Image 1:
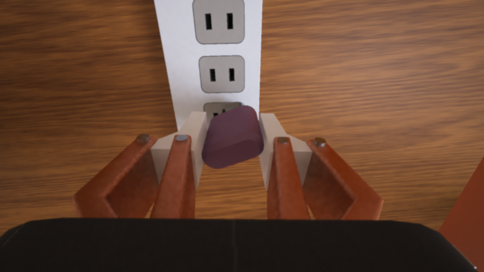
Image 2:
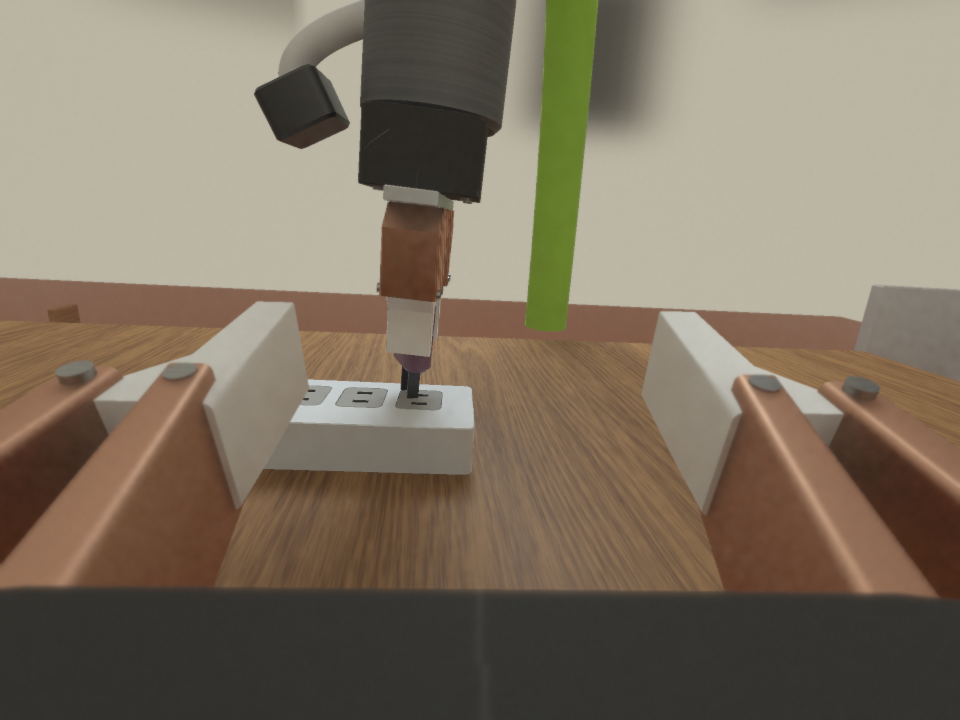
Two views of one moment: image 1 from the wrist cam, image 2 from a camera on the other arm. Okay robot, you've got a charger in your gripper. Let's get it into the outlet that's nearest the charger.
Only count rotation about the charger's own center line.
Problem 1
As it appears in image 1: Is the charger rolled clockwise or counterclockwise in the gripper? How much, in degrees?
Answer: 24 degrees counterclockwise
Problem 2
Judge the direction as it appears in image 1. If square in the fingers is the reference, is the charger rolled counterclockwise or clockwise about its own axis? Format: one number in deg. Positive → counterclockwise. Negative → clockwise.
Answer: 24
